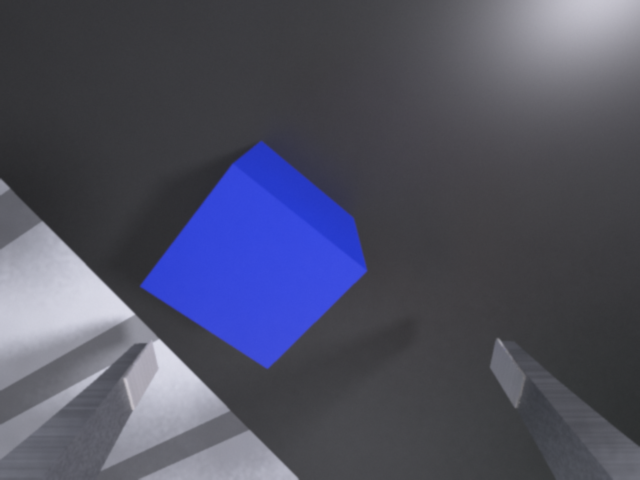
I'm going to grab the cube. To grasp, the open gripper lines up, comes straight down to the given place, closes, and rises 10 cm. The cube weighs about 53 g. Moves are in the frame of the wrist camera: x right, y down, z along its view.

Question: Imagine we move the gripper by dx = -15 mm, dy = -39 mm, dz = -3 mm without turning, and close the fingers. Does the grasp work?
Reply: Yes

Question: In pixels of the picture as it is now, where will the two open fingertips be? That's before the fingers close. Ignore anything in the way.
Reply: (101, 228) and (447, 225)

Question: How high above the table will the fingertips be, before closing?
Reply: 15 mm

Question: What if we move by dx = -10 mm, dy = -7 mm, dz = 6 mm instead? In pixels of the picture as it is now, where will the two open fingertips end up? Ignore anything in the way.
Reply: (133, 327) and (454, 325)
